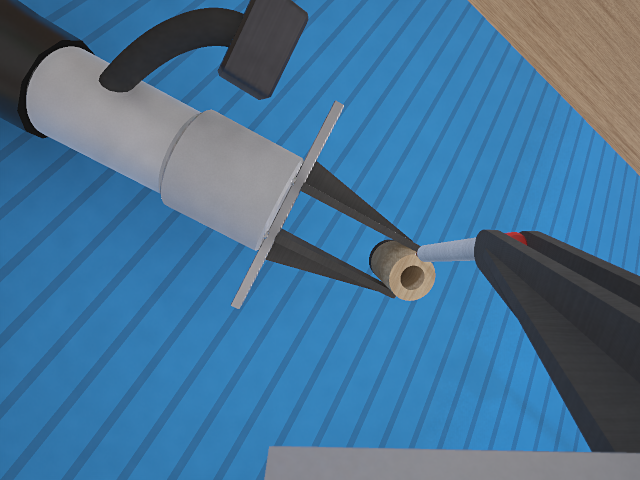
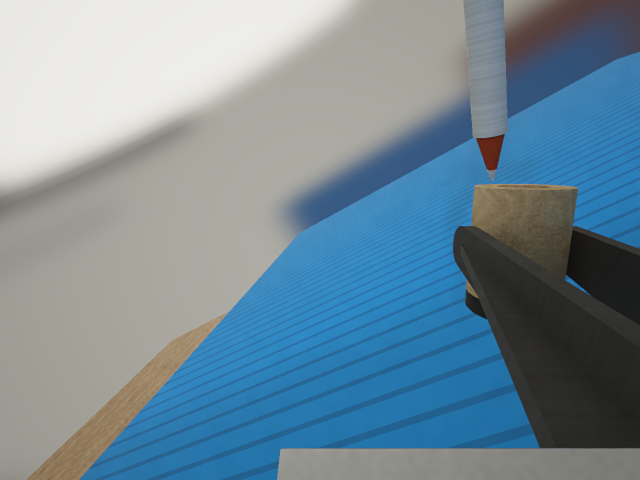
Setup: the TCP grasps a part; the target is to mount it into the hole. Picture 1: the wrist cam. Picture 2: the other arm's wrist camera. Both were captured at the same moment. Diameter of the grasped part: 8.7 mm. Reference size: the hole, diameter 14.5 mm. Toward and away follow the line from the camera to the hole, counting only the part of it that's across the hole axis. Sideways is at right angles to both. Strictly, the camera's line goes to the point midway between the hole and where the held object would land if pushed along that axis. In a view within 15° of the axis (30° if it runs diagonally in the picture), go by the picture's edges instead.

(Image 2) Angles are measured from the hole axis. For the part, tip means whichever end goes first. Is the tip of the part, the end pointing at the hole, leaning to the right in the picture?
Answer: Yes
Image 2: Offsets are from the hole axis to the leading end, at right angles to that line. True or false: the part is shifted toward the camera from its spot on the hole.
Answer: True
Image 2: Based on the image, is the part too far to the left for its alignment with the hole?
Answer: Yes
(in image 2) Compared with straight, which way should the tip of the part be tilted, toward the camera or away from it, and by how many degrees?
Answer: Toward the camera, 15.5°
